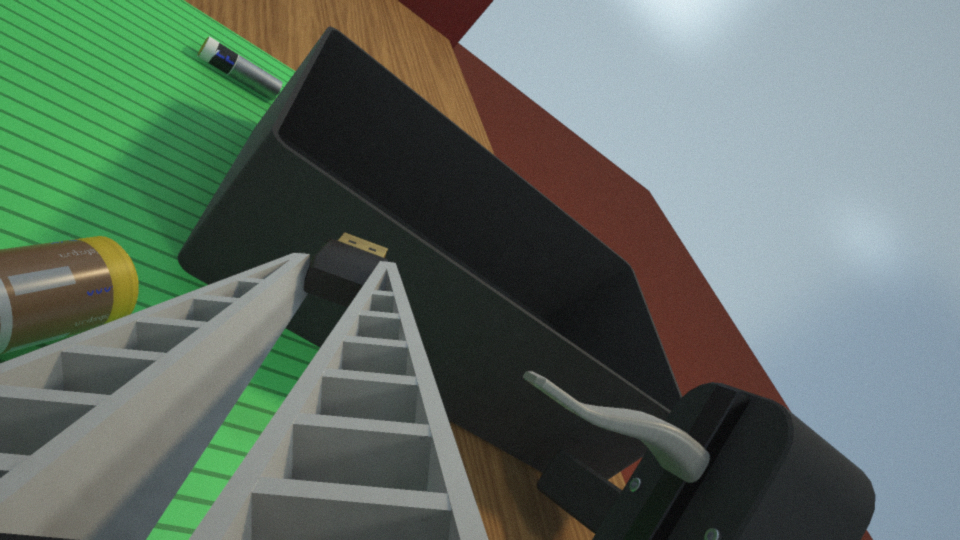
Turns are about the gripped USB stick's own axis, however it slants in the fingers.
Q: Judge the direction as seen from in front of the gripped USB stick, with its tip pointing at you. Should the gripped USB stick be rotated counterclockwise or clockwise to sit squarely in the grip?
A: clockwise
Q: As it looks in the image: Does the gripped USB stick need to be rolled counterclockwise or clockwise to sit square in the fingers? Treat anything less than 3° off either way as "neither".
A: counterclockwise
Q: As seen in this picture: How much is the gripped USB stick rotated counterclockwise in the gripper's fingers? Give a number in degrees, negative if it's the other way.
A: -16
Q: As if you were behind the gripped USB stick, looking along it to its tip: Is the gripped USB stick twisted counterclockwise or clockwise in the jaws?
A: clockwise
